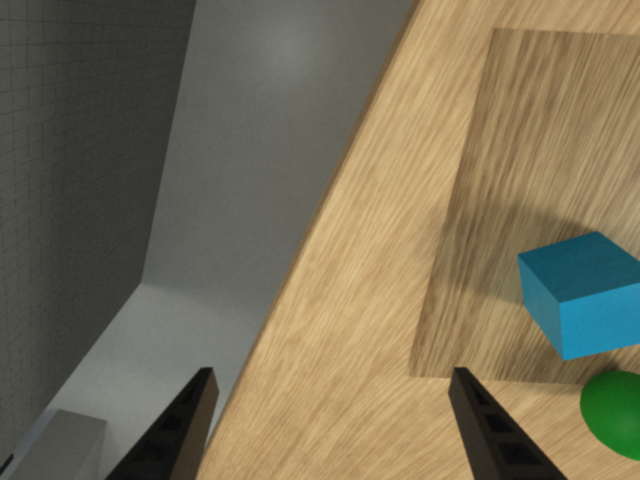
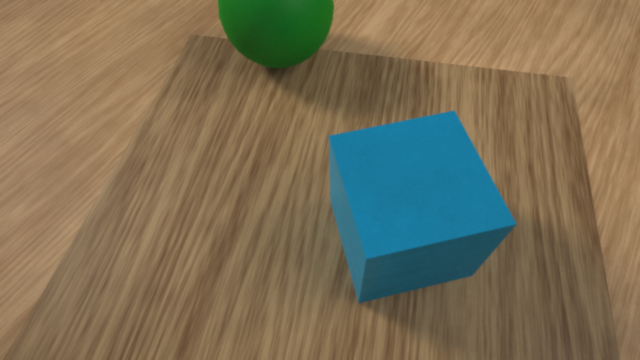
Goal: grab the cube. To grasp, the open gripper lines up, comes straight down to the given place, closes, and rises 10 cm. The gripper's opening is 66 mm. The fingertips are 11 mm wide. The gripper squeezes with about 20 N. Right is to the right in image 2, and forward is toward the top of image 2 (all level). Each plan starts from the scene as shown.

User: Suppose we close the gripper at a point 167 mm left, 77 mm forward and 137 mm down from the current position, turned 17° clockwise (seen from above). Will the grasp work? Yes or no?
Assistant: No

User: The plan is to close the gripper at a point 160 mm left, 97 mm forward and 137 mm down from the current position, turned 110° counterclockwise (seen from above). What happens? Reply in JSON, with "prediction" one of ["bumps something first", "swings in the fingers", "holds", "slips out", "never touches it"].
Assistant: {"prediction": "holds"}

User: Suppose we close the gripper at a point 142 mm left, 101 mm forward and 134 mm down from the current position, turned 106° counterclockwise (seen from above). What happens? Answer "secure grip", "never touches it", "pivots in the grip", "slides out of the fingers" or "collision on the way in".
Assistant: secure grip
